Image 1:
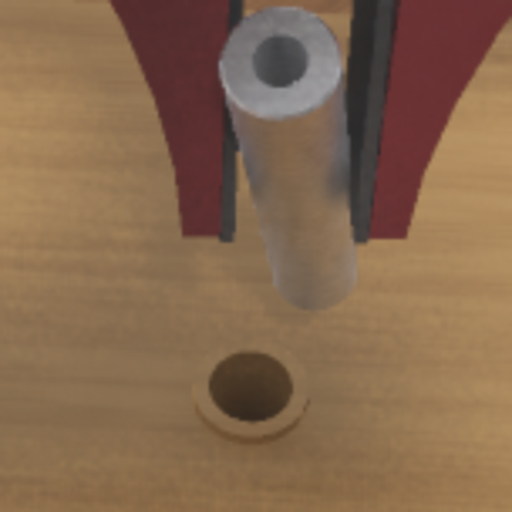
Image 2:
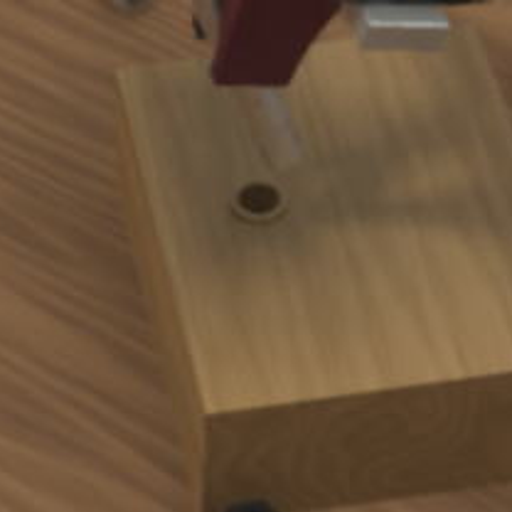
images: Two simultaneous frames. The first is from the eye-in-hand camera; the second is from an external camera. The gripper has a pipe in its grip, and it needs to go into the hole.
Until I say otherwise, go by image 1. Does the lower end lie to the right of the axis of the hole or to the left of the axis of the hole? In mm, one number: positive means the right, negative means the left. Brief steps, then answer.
Lower end at (314, 269), hole at (250, 386)
Gap along the axis ≈ 16.8 mm
Pushed straight in, it lands at (303, 362)
Its miss has a component of 49.3 px to the right
Scale that way ≈ 9.38 px/mm
Offset = 49.3 / 9.38 = 5.3 mm
So: 5.3

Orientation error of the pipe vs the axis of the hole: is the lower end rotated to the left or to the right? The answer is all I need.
right

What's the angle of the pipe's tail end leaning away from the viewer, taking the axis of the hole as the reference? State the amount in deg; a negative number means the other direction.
-21

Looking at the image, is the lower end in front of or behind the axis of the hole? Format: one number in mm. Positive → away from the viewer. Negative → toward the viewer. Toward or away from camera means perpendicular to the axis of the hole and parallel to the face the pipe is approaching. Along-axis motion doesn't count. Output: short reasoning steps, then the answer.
Image 1: lower end at (314, 269), hole at (250, 386)
Image 2: lower end at (284, 155), hole at (258, 198)
Let g be the gap along the axis, d the offset away from image 1's camera, and s the offset to the right in image 1
s ≈ 5.3 mm
In image 1 it looks 12.0 mm out along the axis: 0.54 g + 0.84 d - 0.02 s = 12.0
In image 2 it looks 8.7 mm out along the axis: 0.71 g + 0.12 d - 0.69 s = 8.7
Solving: g = 16.8 mm, d = 3.6 mm
So: 3.6
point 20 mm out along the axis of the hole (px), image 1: (260, 275)
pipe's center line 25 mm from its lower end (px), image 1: (301, 187)
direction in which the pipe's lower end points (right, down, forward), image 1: [0.10, 0.25, 0.96]
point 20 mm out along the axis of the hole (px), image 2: (262, 126)
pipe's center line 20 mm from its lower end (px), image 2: (250, 81)
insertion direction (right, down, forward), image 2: [0.03, 0.59, 0.81]
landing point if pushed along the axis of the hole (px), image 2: (280, 215)
